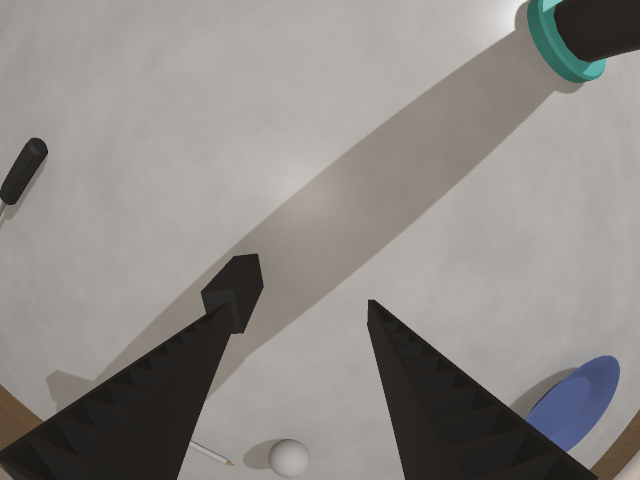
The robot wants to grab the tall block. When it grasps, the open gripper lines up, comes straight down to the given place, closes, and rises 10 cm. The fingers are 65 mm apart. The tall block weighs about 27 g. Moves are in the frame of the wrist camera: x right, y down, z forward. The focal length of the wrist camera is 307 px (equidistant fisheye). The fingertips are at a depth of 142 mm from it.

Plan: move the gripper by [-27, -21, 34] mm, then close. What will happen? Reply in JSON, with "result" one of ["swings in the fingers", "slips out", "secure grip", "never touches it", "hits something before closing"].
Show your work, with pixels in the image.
Open fingertips: [204, 264] and [312, 263]
Their height above the table: 37 mm
Way in: clear.
The fingers overlap it by 31 mm from their tips.
Width at the pads: 23 mm
Once gripped, the pads press on it about 5° from head-on.
Weight: about 27 g
Center of mass: [237, 288], 12 mm horizontally from the middle of where it's gripped
The pads can hold that.
Answer: {"result": "secure grip"}

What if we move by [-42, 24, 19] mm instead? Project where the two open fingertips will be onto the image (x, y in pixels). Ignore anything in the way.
[176, 341] and [284, 346]

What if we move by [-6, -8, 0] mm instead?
[219, 297] and [355, 296]

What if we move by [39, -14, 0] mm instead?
[311, 287] and [444, 281]

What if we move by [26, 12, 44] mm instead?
[293, 317] and [397, 314]
